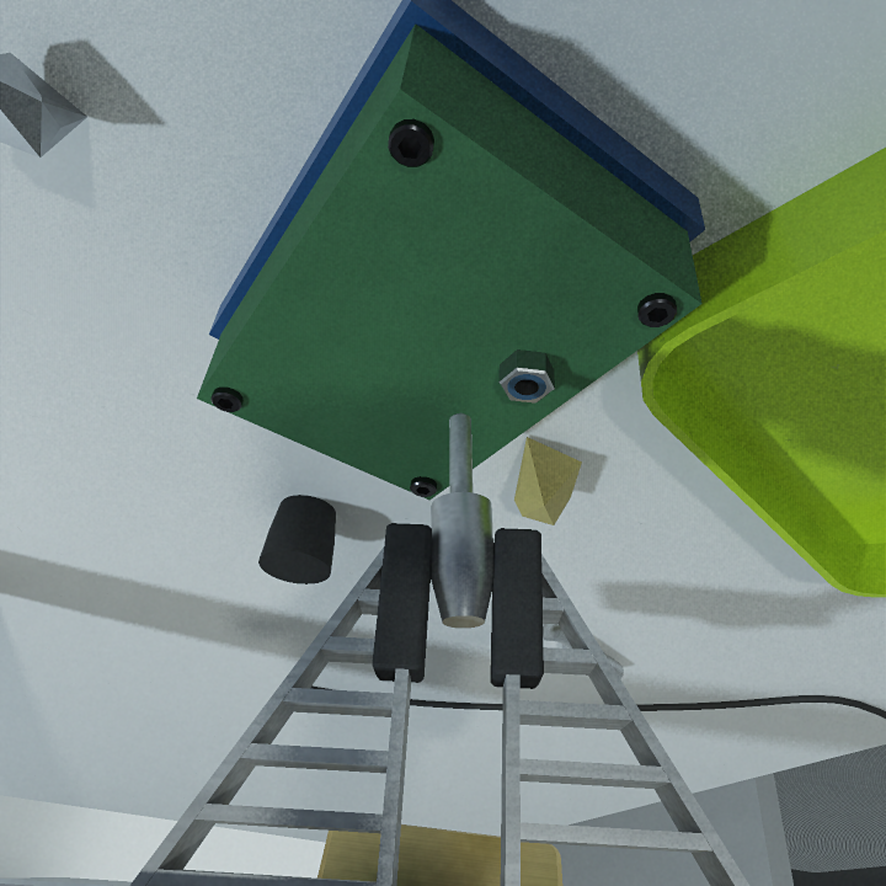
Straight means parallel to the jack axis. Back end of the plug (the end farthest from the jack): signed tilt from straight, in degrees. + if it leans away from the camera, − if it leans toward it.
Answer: 6°

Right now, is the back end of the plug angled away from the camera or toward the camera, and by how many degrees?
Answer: Away from the camera, 6 degrees

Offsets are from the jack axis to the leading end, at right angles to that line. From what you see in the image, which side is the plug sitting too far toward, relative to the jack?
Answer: The left

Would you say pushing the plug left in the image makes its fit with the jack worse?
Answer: Yes

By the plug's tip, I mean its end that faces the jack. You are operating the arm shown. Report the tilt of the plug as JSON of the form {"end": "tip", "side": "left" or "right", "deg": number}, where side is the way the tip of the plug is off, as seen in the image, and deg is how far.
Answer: {"end": "tip", "side": "left", "deg": 5}

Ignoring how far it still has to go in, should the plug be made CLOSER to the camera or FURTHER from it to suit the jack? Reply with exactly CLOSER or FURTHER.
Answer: FURTHER
